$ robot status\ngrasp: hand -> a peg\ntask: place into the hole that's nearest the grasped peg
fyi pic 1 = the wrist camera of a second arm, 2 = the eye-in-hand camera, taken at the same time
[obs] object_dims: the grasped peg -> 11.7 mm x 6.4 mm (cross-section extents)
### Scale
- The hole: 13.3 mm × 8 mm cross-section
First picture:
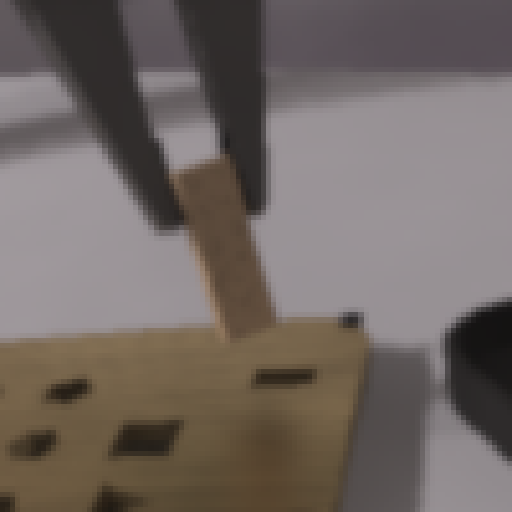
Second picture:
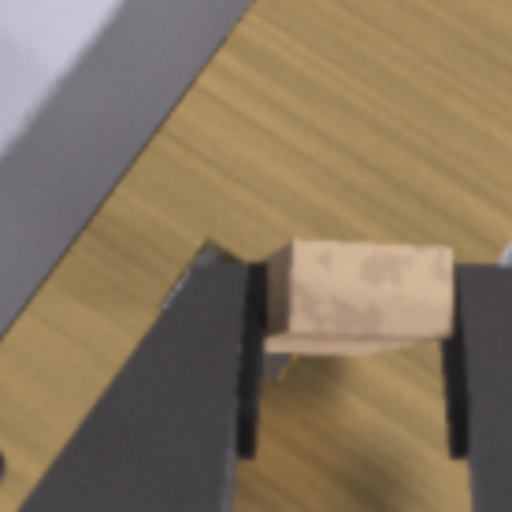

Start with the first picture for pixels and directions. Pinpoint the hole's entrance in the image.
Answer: (284, 376)
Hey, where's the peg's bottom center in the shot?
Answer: (249, 331)
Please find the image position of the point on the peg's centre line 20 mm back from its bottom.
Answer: (221, 240)
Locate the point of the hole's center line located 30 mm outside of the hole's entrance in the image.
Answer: (264, 242)
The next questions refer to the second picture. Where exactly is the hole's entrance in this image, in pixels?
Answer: (239, 309)
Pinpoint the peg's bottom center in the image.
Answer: (297, 316)
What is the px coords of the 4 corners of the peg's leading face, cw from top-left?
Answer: (234, 277), (363, 283), (361, 355), (230, 350)
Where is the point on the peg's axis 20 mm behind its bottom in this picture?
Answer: (334, 302)
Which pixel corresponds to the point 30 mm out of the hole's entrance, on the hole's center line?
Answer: (252, 215)
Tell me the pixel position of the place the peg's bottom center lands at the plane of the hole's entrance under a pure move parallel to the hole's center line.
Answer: (290, 345)
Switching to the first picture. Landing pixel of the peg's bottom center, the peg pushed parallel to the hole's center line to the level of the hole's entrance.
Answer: (257, 378)
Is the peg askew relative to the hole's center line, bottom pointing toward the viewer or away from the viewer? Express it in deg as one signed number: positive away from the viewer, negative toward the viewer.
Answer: -9
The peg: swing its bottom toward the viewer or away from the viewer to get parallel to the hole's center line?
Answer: Away
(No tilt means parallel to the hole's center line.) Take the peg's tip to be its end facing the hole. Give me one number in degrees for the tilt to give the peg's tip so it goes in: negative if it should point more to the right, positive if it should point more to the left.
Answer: +8°
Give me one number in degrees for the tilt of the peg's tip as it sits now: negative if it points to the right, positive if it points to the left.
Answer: -8°
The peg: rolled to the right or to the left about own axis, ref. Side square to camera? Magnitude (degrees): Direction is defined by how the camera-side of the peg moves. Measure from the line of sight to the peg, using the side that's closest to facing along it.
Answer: Hard to tell from this view: somewhere between 11° left and 32° right. A closer look or another angle would help.
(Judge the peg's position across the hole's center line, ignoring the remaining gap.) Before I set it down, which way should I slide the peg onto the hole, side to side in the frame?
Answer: Right
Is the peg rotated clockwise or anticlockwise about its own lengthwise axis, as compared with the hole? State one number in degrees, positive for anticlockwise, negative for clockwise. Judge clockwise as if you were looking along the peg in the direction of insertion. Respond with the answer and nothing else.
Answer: 33
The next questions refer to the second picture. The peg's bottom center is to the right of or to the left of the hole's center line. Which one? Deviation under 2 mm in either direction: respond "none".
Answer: Right
